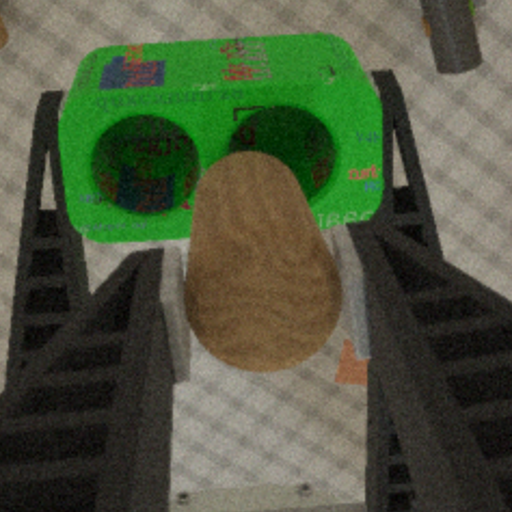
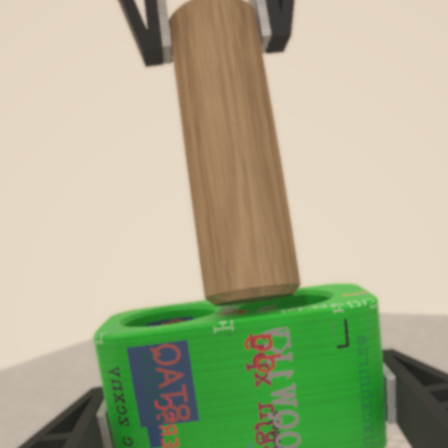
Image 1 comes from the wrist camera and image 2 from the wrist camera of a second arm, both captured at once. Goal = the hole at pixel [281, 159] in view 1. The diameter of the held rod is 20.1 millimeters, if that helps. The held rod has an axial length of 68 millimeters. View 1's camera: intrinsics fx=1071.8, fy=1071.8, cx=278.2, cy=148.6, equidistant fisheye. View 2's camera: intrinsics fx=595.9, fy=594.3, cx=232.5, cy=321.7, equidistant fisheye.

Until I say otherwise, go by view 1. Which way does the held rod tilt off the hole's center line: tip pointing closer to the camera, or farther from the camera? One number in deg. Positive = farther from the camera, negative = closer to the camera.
13

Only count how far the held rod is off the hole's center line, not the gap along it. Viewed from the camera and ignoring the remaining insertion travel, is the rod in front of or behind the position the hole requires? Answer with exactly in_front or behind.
behind

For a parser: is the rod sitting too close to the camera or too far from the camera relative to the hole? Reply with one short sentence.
It is too far from the camera.
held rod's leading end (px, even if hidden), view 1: [248, 203]
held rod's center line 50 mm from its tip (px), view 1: [258, 267]
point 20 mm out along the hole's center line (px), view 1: [291, 202]
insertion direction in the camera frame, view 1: [-0.08, -0.36, 0.93]
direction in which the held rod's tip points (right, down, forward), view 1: [-0.06, -0.13, 0.99]
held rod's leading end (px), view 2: [253, 299]
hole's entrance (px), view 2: [283, 299]
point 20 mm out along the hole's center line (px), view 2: [272, 209]
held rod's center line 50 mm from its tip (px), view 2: [221, 79]
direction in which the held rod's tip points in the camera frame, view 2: [0.14, 0.99, -0.03]
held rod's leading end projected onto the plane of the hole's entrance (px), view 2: [255, 309]
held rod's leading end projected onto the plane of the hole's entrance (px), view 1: [247, 198]
